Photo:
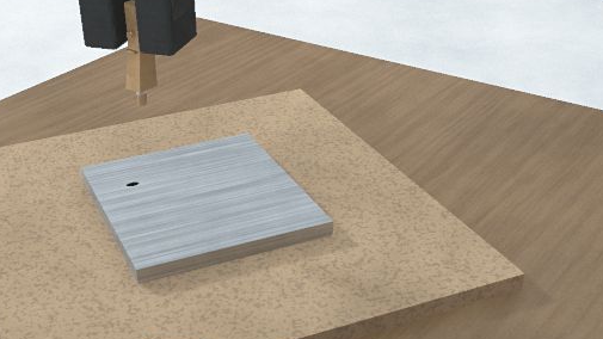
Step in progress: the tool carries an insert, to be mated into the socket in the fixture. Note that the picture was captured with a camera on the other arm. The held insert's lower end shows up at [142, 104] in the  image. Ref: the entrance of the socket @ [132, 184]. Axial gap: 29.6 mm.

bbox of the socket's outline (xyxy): [126, 182, 138, 186]
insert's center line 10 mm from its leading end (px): [141, 71]
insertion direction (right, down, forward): [0.03, 0.81, 0.58]
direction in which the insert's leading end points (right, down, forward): [-0.05, 0.84, 0.55]
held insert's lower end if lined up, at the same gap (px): [121, 96]
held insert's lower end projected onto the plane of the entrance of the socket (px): [151, 193]
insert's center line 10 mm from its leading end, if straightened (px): [138, 71]

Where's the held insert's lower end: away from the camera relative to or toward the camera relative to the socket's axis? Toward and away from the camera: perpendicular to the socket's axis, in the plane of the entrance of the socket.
toward

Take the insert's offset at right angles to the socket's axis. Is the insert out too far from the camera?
No

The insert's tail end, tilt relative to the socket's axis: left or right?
right

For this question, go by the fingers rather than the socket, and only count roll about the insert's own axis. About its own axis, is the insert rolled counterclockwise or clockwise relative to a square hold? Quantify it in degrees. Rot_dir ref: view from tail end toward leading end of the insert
Hard to tell from this view: somewhere between 37 degrees clockwise and 7 degrees counterclockwise. I'd look again from closer, or from another side.

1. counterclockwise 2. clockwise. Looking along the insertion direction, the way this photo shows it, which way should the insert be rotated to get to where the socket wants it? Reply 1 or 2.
2

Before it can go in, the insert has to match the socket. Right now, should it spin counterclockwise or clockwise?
clockwise

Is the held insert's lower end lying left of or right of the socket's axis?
right

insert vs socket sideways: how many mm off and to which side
5.6 mm, right
